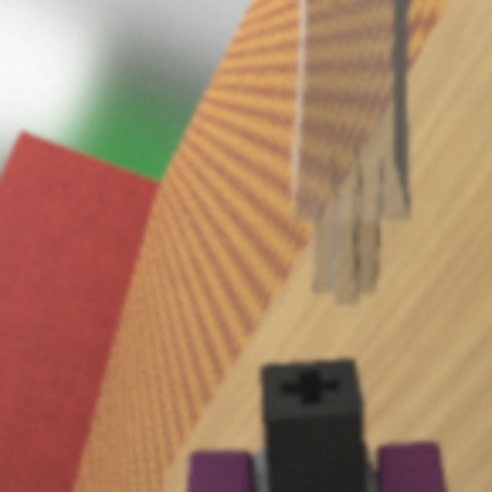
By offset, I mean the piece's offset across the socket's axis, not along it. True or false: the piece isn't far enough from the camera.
True
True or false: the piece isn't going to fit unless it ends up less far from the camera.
False
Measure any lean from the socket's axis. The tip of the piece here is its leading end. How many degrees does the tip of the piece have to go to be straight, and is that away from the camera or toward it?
5°, toward the camera
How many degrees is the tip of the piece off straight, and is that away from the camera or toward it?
5°, away from the camera
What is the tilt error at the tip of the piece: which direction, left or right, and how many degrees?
Left, 3°
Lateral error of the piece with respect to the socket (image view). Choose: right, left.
Right
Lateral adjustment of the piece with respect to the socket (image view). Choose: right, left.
Left
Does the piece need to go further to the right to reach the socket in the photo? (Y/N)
N
